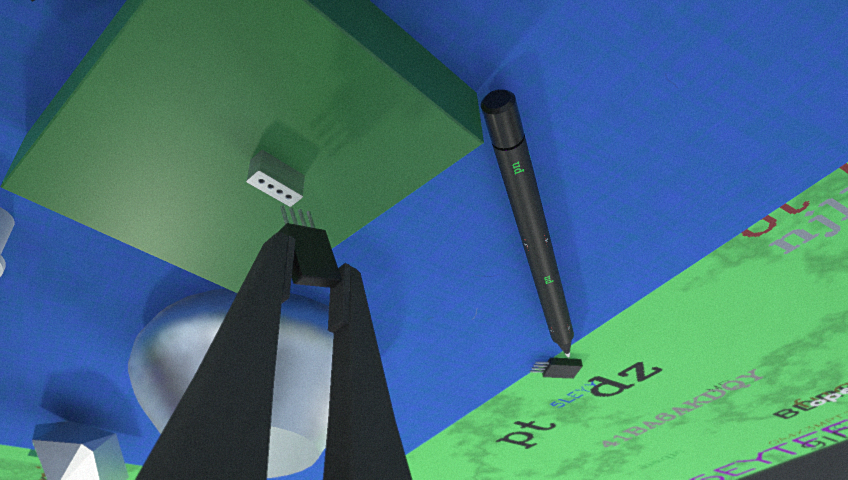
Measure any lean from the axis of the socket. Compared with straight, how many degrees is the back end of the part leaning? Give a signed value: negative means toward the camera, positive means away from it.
+5°

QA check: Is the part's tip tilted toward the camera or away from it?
The tip is tilted 5° toward the camera.

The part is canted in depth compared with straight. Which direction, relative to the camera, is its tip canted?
Toward the camera

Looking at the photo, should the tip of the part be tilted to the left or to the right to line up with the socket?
To the right.

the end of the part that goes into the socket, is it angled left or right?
left

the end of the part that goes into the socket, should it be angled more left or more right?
right

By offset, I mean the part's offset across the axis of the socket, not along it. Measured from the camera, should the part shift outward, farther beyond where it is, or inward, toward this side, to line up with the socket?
Inward

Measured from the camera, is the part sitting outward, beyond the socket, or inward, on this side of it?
Outward

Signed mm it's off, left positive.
-5.2 mm

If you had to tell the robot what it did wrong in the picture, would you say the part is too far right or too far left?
I'd say it's too far right.

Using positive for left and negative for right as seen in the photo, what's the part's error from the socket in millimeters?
-5.2 mm
